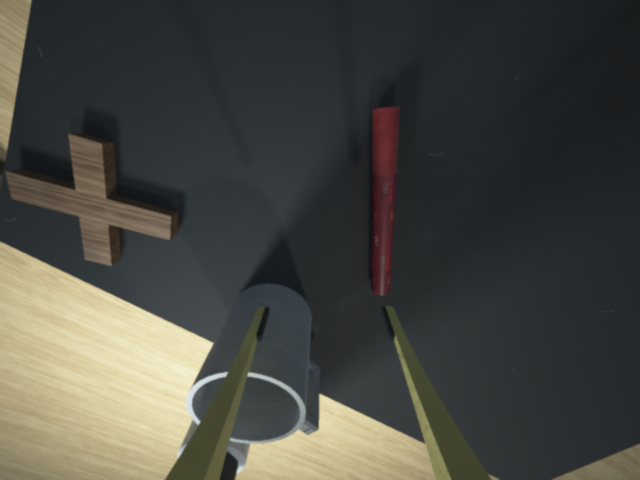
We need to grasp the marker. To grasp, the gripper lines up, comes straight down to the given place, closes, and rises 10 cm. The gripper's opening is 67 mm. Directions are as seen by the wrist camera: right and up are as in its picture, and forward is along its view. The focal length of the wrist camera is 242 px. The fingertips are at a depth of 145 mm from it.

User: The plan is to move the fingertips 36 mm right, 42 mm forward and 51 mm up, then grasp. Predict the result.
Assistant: It's held firmly, and lifts cleanly.
